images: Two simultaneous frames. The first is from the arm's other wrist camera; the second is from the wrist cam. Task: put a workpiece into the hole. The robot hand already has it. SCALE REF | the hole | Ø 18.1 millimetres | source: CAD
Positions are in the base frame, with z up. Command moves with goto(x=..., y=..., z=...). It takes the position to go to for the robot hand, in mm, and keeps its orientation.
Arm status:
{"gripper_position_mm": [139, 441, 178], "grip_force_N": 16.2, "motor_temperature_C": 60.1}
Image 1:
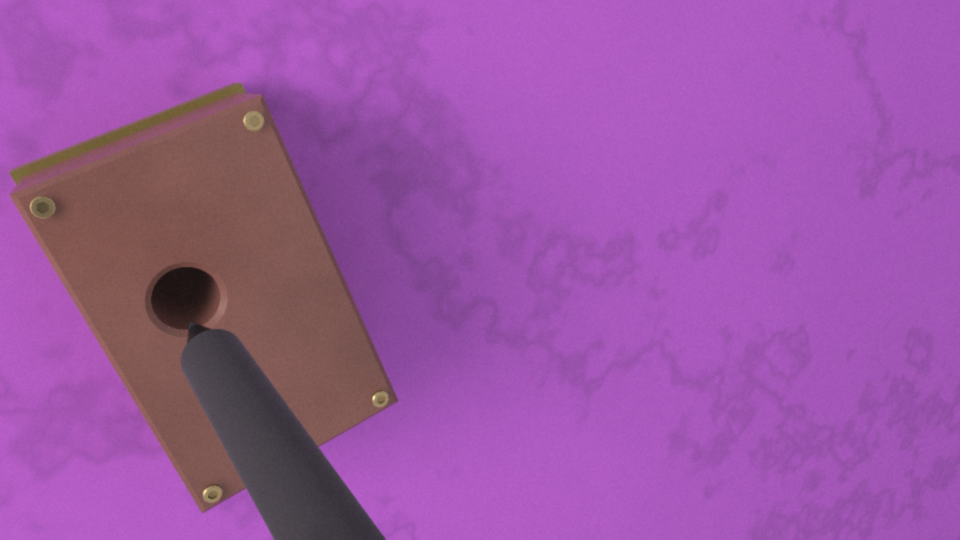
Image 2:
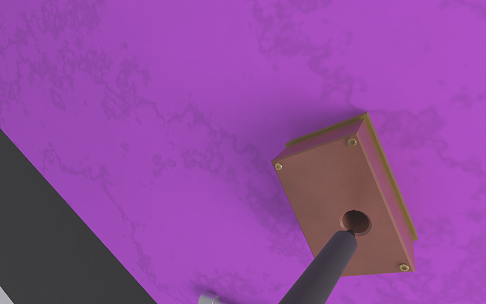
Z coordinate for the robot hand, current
178
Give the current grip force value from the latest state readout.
16.2 N
